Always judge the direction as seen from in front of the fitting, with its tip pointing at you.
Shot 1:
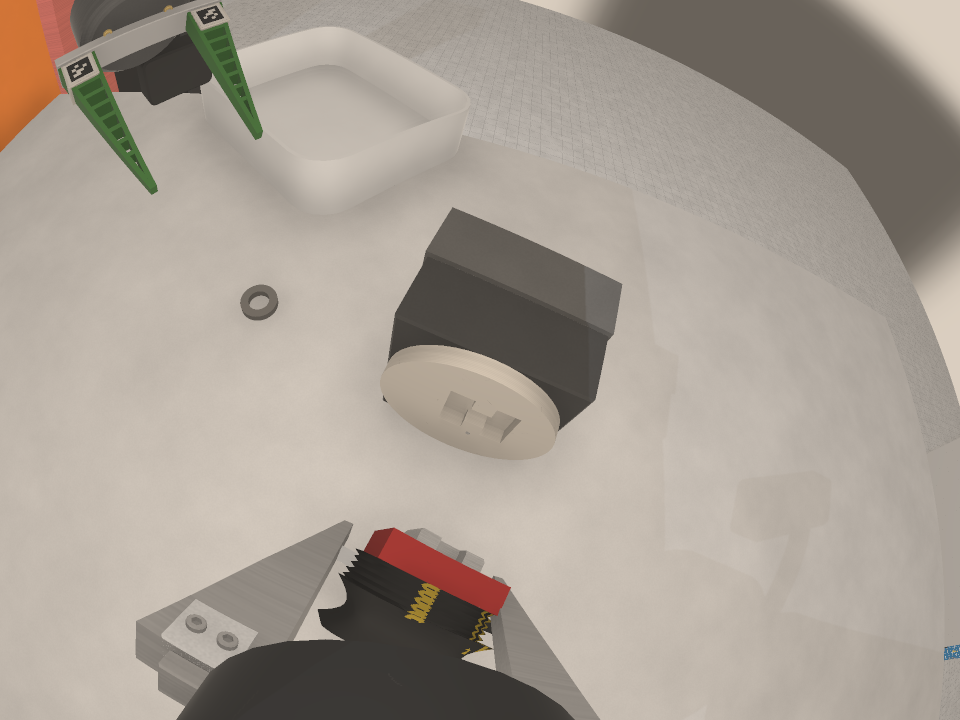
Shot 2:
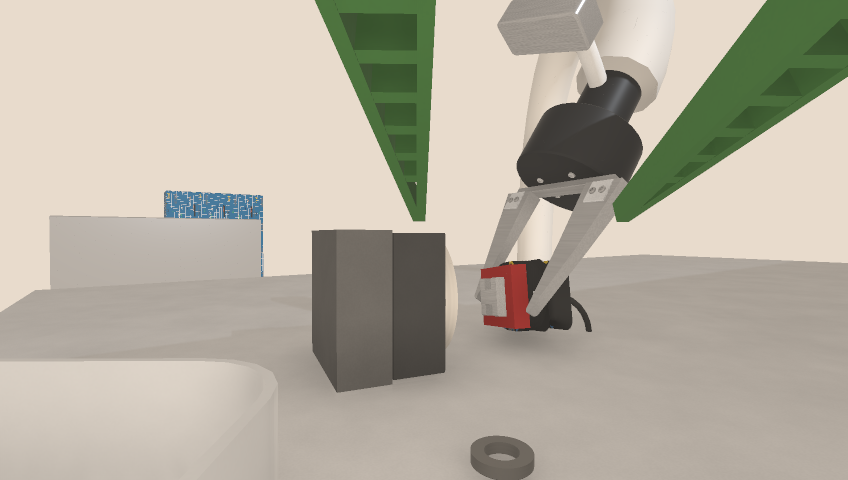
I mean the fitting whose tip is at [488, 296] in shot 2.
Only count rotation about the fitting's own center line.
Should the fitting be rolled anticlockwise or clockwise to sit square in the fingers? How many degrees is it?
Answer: Clockwise, 8.6°
